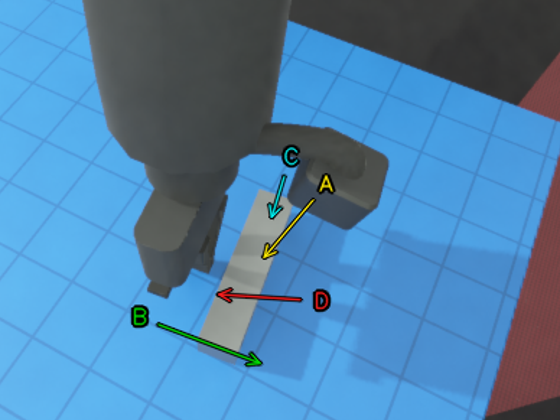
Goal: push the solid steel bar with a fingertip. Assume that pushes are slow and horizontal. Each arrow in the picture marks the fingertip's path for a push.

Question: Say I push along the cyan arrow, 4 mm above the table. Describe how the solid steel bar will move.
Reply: It slides along with almost no turn.
